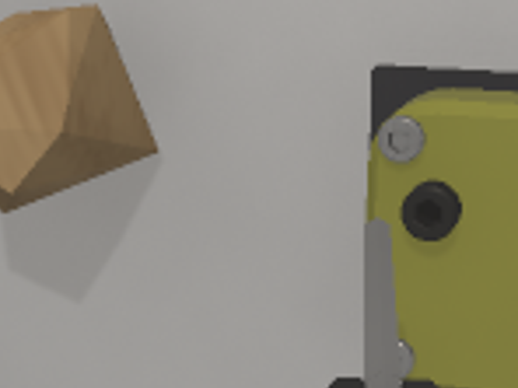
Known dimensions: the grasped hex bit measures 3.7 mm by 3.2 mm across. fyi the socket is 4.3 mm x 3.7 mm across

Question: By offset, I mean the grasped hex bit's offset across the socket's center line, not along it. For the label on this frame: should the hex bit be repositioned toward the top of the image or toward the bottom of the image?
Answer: Bottom
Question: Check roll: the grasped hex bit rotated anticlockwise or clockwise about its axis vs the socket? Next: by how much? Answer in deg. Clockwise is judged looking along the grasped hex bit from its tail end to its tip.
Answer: Can't tell exactly from this view: somewhere between 18.0° clockwise and 14.0° anticlockwise. I'd look again from closer, or from another side.
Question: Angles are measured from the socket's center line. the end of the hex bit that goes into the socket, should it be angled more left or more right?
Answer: right
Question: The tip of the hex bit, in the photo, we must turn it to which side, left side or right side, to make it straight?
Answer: right
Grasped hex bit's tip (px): (377, 230)
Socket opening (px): (428, 214)
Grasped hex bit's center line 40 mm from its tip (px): (381, 344)
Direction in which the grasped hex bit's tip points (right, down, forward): [0.04, -0.37, 0.93]
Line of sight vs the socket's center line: 18.8°
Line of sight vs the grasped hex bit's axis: 16.0°
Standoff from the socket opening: 18.7 mm
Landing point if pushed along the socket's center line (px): (409, 196)
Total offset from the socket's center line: 3.7 mm
